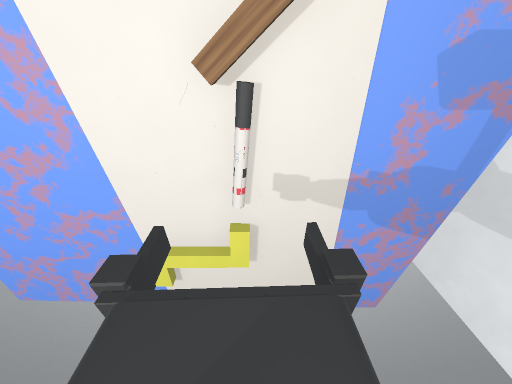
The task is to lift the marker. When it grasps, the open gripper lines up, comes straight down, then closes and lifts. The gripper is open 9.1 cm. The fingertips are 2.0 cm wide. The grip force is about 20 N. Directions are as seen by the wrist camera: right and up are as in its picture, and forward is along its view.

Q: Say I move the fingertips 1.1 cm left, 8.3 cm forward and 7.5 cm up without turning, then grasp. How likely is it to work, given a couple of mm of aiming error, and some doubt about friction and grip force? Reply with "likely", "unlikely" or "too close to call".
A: too close to call
